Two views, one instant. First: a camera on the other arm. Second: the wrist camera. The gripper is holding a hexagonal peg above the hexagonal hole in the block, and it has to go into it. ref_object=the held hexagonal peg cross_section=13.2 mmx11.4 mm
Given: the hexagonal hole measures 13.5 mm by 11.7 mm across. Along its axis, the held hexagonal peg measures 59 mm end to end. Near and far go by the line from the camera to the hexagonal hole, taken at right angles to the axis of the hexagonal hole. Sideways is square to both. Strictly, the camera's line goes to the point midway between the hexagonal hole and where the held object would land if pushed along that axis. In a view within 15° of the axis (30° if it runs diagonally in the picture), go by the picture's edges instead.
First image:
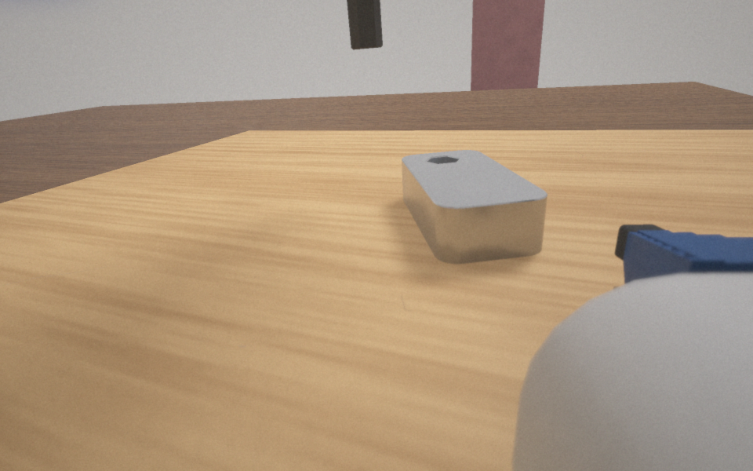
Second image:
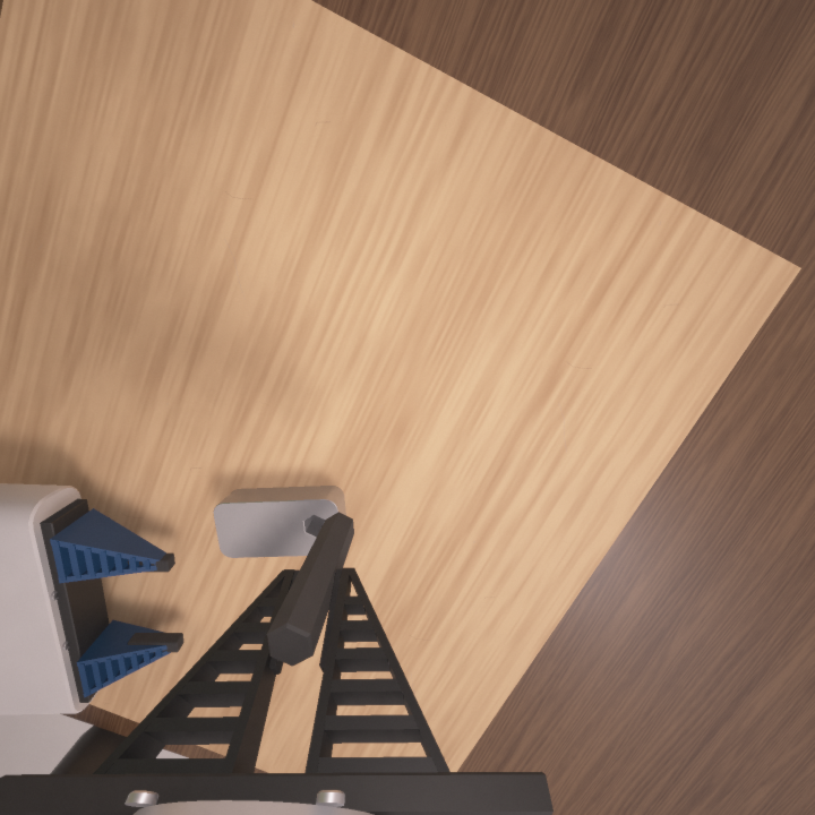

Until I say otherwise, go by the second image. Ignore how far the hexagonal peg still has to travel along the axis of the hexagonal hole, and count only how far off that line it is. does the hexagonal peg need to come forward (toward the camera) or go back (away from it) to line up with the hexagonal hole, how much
back, 33.9 mm
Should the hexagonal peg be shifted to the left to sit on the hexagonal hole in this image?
Yes
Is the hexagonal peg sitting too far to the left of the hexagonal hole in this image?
No
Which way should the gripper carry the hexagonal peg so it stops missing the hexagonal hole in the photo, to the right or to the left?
It should carry it to the left.
